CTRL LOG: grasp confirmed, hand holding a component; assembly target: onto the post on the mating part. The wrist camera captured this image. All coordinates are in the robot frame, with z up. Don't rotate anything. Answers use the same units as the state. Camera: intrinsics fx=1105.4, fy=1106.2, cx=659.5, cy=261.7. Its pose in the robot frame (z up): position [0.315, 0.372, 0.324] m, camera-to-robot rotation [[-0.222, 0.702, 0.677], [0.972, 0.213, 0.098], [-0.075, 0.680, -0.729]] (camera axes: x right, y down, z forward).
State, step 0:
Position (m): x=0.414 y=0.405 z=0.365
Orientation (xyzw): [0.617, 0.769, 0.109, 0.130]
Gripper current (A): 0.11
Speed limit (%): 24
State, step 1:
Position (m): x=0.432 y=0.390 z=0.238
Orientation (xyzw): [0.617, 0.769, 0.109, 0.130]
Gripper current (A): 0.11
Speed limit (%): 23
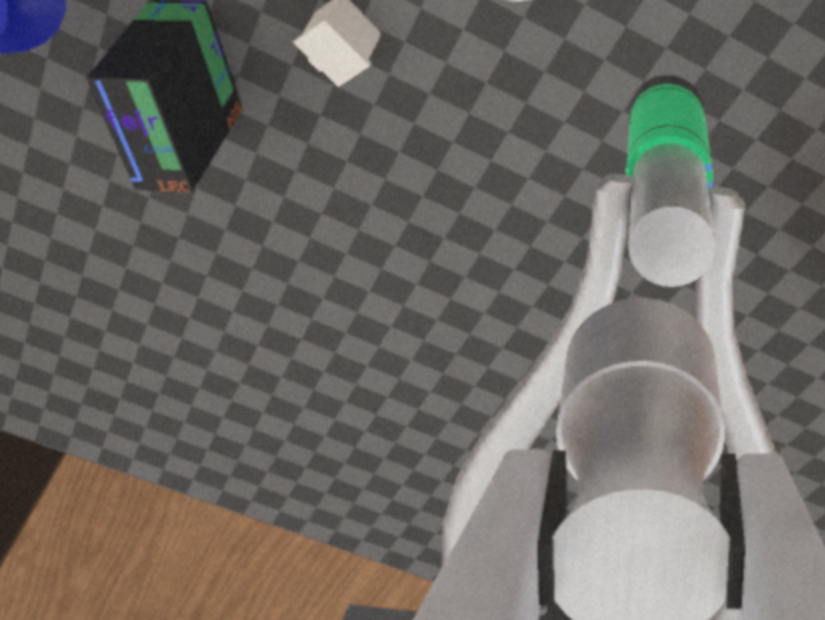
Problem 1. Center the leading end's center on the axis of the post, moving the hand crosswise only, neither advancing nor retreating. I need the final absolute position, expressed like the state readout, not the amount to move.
x=0.423 y=0.393 z=0.235
